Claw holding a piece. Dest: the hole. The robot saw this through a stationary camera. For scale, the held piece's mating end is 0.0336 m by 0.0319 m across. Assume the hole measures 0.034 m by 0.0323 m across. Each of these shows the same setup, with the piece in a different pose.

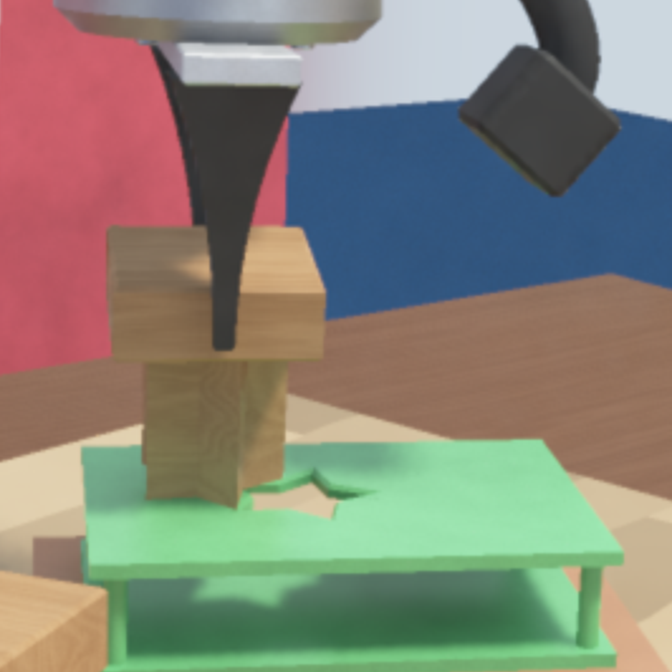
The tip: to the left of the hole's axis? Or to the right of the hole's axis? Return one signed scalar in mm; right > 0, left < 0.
-20.7

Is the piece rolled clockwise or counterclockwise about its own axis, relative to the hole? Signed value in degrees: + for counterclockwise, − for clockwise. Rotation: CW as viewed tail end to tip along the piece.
0.0

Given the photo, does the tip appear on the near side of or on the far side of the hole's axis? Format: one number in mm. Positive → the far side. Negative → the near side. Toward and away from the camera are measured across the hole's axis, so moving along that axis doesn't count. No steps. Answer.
3.3

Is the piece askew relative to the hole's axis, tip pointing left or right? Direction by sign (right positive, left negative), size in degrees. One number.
-0.5

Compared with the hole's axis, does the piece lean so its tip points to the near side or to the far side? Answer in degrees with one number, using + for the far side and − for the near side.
5.7

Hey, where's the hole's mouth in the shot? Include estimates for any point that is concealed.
(297, 493)

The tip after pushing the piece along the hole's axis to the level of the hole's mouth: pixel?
(206, 487)

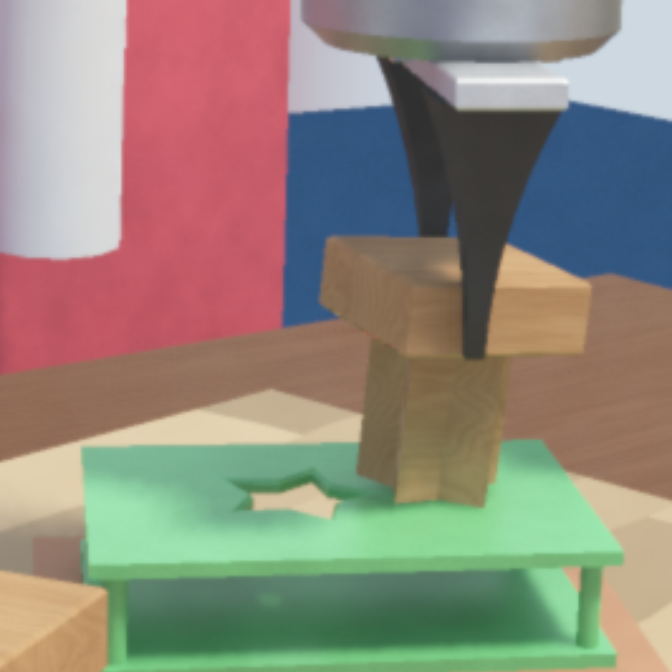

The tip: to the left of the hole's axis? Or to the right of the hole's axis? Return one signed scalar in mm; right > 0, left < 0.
30.6

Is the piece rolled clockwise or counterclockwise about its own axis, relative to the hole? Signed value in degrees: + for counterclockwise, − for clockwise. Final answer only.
17.4

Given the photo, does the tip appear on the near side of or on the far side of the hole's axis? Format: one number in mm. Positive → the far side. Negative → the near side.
4.5

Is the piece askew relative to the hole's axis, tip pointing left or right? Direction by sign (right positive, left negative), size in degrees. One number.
-4.1

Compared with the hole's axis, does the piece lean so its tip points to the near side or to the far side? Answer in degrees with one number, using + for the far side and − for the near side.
-0.4

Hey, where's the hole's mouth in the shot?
(297, 493)

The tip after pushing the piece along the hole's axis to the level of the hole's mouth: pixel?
(429, 491)

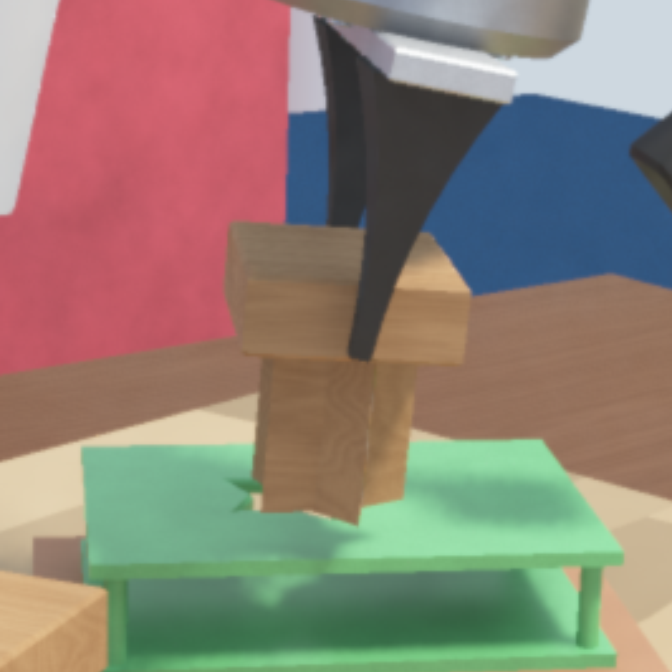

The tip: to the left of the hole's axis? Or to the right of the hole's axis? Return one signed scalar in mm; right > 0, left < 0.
5.6

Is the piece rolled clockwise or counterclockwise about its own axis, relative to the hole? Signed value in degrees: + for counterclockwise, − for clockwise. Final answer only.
0.0

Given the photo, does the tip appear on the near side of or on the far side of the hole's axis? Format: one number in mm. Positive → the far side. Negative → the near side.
-32.3

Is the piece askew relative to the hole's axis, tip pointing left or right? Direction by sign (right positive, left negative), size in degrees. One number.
-3.4

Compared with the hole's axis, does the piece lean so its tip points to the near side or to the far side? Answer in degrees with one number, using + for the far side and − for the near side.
2.0

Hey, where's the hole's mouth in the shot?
(297, 493)

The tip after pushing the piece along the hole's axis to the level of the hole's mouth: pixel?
(320, 541)

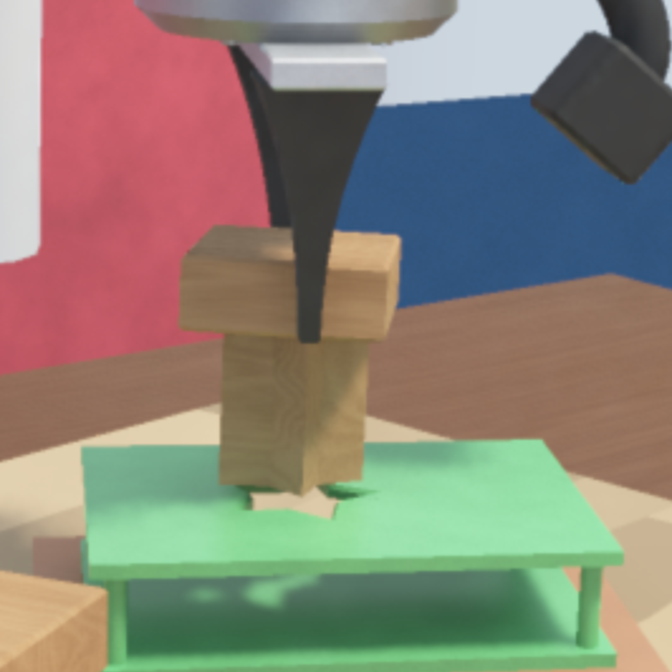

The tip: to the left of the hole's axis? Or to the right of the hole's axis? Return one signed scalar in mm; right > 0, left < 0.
-2.6

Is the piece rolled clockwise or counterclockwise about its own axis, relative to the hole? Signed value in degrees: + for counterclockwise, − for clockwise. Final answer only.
-12.8

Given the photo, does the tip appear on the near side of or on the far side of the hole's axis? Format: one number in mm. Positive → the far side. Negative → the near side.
3.8

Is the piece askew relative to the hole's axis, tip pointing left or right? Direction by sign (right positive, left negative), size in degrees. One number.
-0.7

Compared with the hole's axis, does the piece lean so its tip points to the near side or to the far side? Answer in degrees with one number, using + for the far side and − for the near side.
-2.6

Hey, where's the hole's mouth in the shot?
(297, 493)

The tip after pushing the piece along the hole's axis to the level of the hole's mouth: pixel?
(285, 487)

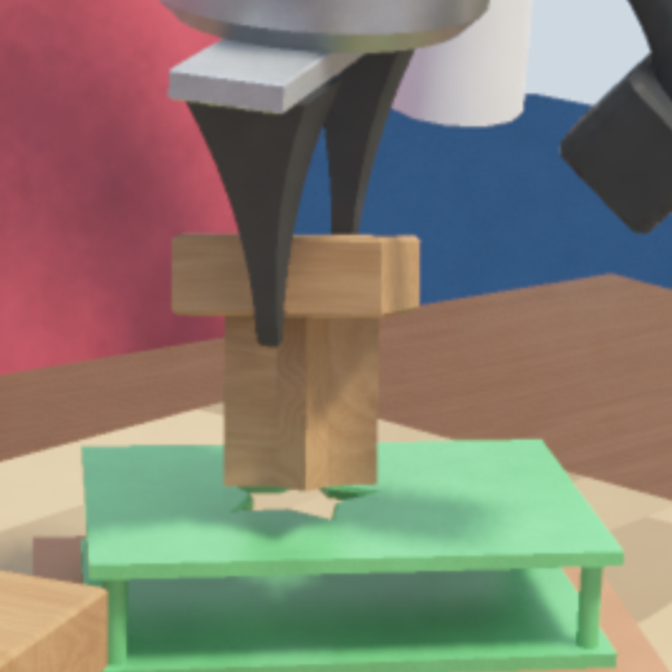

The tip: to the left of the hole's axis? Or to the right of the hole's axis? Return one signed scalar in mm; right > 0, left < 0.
0.3

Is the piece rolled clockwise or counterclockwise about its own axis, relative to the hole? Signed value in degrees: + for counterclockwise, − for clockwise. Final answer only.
-20.1

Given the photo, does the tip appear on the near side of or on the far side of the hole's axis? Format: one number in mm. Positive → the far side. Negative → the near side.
-18.8

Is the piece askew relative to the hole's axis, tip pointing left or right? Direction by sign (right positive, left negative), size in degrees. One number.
1.2

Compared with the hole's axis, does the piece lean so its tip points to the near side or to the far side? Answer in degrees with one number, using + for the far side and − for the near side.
-11.4

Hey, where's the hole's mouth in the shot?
(297, 493)

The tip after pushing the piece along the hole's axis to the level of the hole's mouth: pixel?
(297, 520)

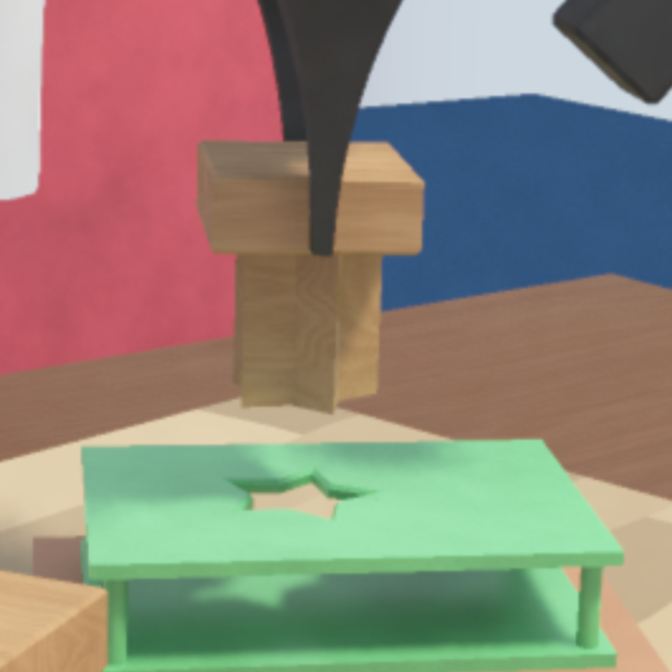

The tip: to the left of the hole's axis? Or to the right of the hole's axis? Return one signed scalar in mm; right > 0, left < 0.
0.0

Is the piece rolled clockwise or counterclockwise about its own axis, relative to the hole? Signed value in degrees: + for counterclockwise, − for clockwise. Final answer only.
0.0

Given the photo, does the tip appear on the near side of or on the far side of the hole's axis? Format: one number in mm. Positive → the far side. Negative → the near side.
0.0

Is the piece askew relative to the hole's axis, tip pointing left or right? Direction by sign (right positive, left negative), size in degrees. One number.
0.0

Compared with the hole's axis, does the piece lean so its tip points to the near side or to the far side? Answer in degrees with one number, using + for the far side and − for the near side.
0.0

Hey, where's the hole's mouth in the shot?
(297, 493)

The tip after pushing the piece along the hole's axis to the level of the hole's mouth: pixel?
(297, 493)

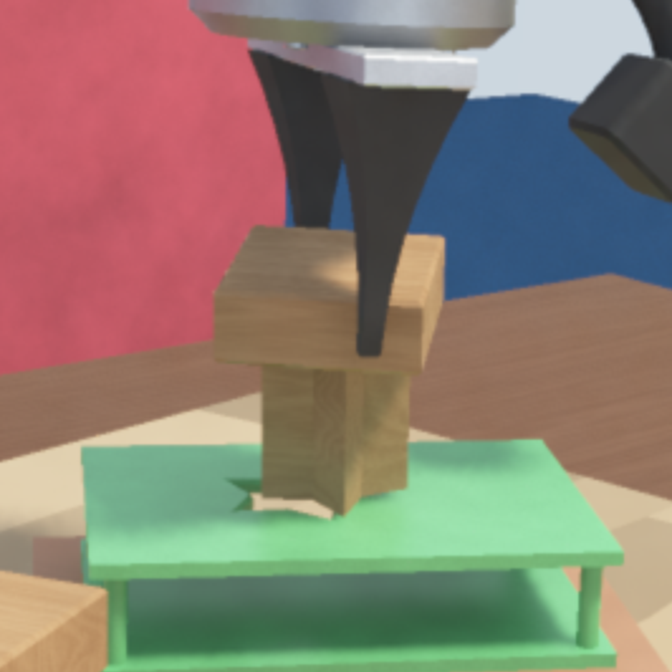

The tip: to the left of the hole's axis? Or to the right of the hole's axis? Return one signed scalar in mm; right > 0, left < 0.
7.8

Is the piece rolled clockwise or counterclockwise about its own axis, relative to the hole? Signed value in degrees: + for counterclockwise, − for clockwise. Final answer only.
-15.9

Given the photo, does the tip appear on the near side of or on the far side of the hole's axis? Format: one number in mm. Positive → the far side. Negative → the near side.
0.8

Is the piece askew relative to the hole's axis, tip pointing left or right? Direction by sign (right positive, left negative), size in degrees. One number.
1.2

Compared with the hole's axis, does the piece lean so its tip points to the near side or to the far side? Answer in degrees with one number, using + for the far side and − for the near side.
7.2

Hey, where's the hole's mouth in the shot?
(297, 493)

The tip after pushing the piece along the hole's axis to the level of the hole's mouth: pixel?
(330, 493)
